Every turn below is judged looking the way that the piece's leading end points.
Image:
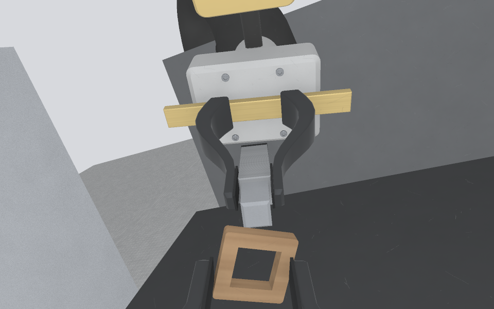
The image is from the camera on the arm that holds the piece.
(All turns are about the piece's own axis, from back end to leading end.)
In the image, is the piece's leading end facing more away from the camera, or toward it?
away

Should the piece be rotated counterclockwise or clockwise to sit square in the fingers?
counterclockwise
